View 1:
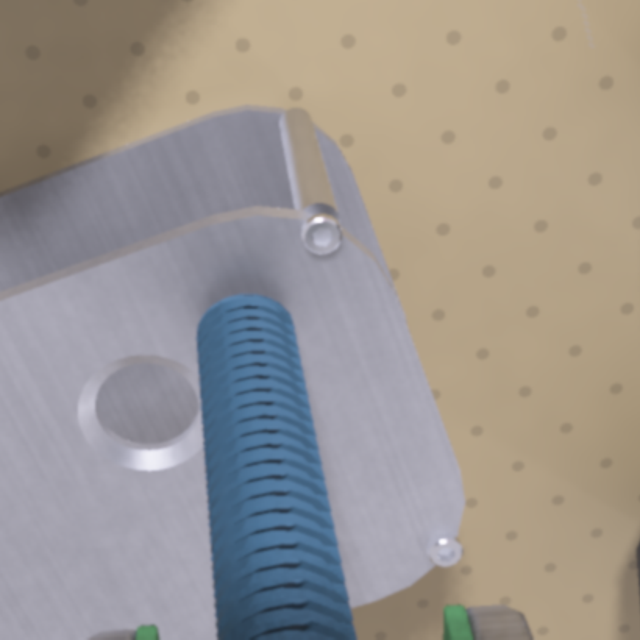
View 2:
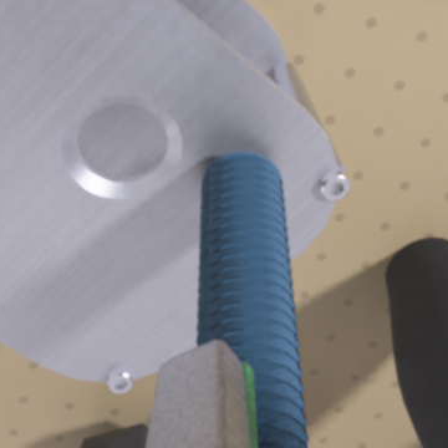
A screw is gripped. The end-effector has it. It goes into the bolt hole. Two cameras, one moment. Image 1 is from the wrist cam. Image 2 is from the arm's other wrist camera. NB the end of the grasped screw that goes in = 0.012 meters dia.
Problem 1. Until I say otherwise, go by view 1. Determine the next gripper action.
Swing the screw's rear end 4° left and 9° closer to the camera, pivoting on its tip. Move the screw 1.2 cm left and 1.4 cm farther from the camera. Then slide it straight in.
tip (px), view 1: [245, 331]
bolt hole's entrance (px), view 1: [146, 414]
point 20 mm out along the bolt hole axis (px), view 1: [134, 524]
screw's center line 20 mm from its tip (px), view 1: [262, 458]
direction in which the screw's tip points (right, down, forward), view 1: [-0.07, -0.52, 0.85]
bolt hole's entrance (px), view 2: [122, 148]
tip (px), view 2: [241, 181]
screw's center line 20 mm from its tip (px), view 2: [245, 285]
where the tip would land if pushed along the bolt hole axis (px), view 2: [239, 173]
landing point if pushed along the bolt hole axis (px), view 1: [244, 322]
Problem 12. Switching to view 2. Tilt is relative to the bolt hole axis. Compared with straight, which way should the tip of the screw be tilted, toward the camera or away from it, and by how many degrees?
Away from the camera, 6°
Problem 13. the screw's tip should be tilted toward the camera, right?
no
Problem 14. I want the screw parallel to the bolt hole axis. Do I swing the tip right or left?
left
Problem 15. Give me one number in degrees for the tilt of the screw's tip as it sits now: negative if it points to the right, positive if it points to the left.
-8°
